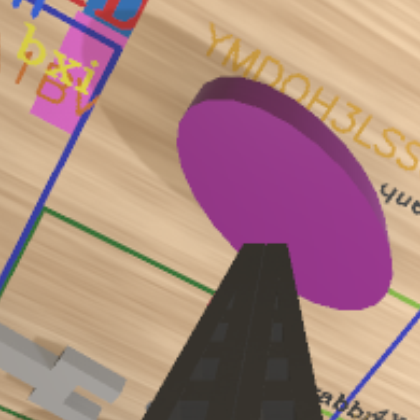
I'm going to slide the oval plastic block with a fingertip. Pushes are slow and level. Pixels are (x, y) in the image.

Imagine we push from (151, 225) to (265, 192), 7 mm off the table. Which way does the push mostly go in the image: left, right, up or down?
right

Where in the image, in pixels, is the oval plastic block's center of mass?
(290, 194)

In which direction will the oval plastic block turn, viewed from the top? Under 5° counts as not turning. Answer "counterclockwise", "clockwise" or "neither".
neither
